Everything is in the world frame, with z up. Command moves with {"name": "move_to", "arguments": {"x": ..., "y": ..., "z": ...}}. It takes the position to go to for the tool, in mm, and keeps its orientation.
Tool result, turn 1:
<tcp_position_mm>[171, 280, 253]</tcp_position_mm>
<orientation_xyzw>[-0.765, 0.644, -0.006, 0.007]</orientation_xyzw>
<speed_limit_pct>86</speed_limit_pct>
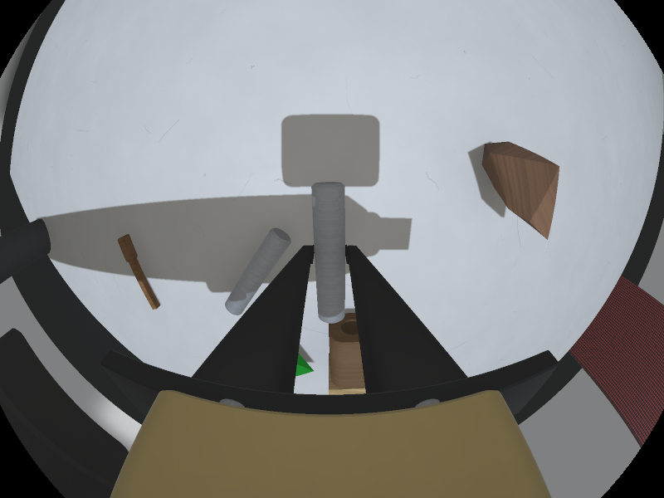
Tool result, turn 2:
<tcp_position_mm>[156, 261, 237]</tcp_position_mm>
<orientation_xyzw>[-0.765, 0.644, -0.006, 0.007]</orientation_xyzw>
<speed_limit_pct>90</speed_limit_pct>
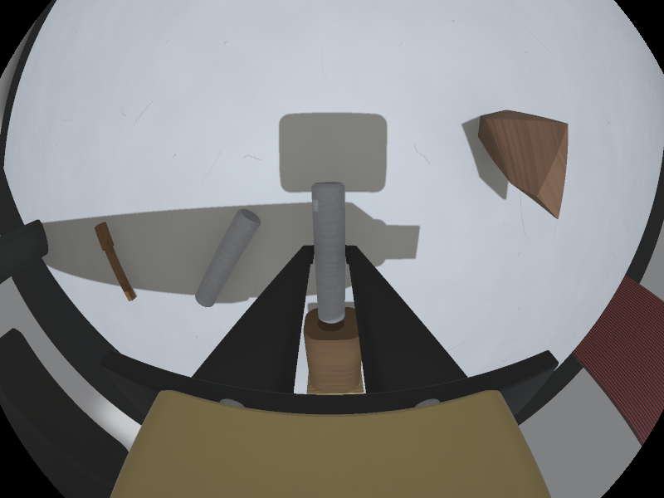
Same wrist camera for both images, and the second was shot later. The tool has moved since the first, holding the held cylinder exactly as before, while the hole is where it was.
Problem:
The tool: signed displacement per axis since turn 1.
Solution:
[-15, -19, -16]
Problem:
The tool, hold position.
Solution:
{"name": "move_to", "arguments": {"x": 156, "y": 261, "z": 237}}
